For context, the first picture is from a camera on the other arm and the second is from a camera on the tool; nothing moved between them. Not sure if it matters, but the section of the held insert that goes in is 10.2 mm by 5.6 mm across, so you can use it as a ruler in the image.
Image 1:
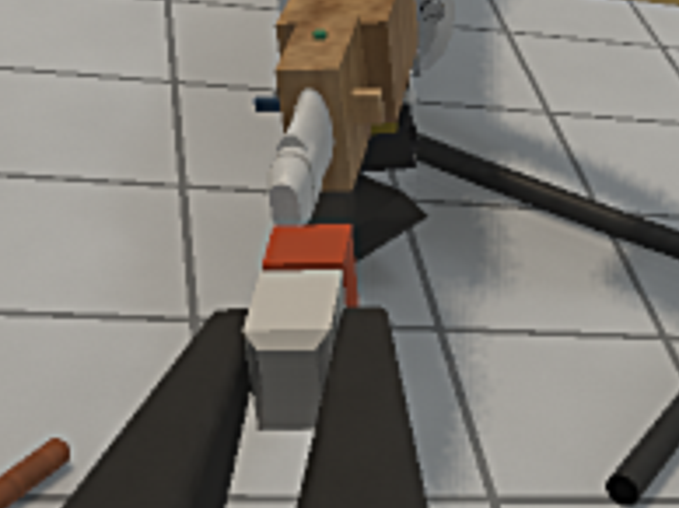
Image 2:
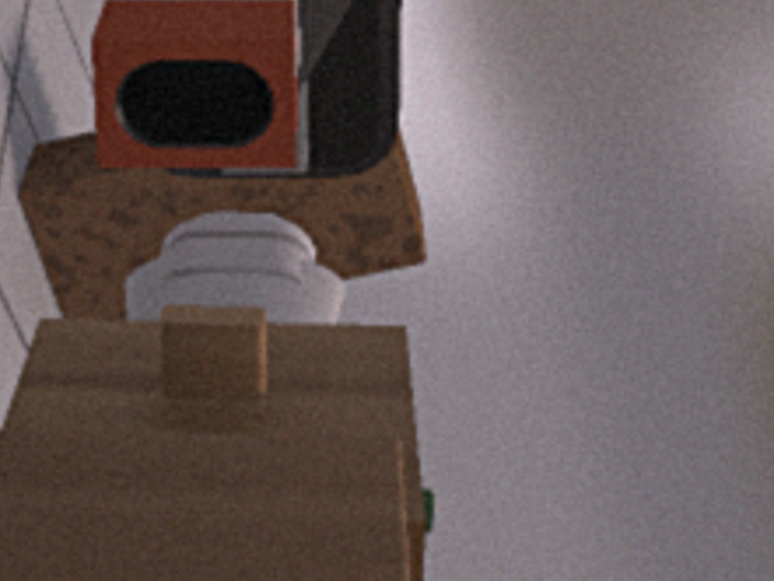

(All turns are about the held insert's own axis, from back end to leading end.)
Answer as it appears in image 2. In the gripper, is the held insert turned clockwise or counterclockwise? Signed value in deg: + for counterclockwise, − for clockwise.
0

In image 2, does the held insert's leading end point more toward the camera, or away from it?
Away

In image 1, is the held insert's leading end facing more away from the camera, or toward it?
Toward

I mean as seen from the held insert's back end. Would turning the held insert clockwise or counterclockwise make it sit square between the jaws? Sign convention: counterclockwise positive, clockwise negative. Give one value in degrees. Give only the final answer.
0
